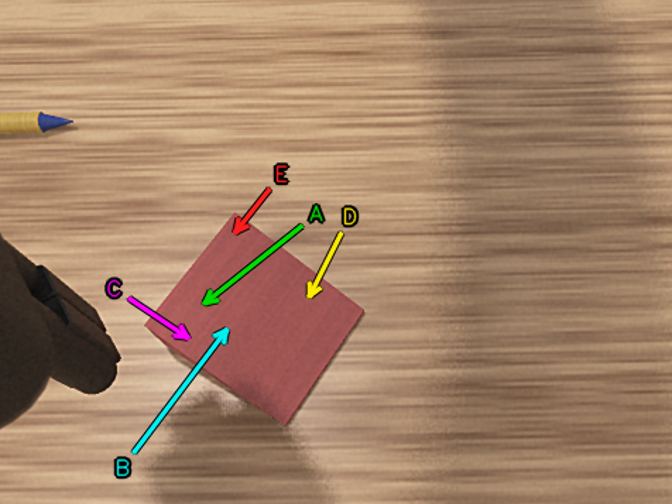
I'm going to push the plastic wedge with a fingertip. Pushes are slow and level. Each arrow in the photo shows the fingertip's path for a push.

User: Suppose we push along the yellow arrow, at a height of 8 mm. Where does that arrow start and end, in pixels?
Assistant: From (340, 233) to (309, 296)

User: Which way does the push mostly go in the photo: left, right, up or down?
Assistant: down

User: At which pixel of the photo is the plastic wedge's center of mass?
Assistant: (245, 311)

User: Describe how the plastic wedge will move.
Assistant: It slides, and turns clockwise by about 20° (seen from above).
